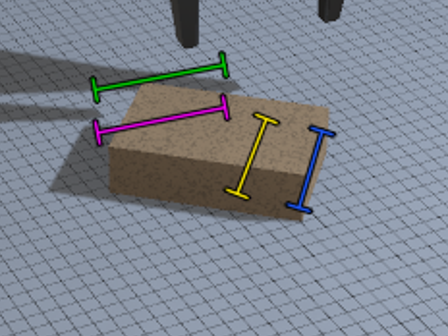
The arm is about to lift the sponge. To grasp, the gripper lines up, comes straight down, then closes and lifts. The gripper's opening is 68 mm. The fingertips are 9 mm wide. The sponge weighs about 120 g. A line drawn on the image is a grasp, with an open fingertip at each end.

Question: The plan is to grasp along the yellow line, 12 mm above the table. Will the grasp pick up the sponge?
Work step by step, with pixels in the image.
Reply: Open fingertips: [237, 193] and [266, 118]
Way in: clear.
The fingers overlap it by 14 mm from their tips.
Width at the pads: 60 mm
Once gripped, the pads press on it head-on.
Weight: about 120 g
Center of mass: [220, 149], 16 mm horizontally from the middle of where it's gripped
The pads can hold that.
Answer: Yes.
